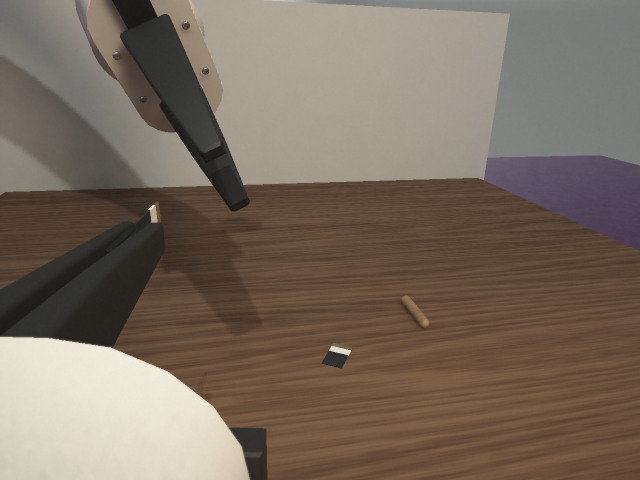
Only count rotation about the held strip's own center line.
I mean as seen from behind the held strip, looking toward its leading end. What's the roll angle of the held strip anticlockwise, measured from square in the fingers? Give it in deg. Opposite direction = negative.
0
